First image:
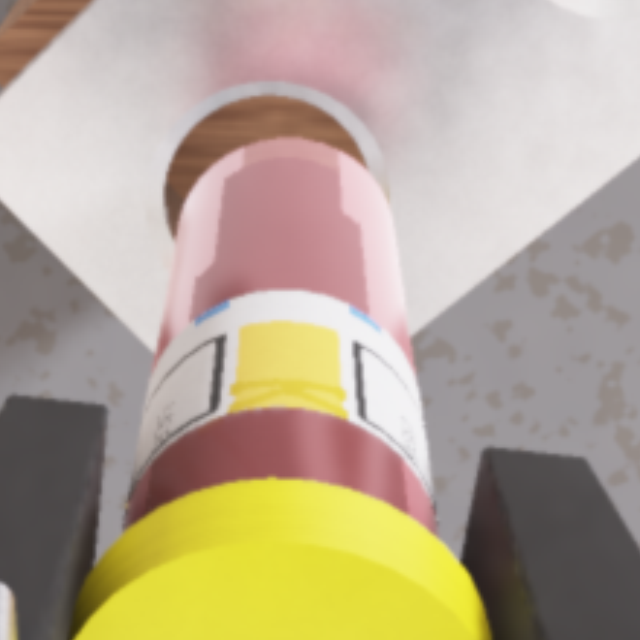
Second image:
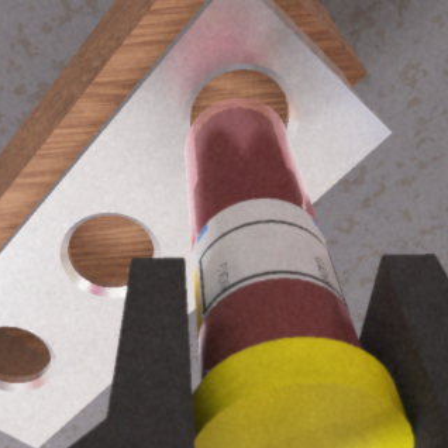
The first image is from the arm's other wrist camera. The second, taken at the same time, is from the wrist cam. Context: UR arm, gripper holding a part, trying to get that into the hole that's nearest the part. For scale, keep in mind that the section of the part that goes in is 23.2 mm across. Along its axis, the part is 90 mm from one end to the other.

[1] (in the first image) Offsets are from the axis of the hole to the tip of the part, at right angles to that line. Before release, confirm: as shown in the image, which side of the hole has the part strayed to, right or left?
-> Right
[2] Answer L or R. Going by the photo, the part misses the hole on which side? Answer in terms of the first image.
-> R
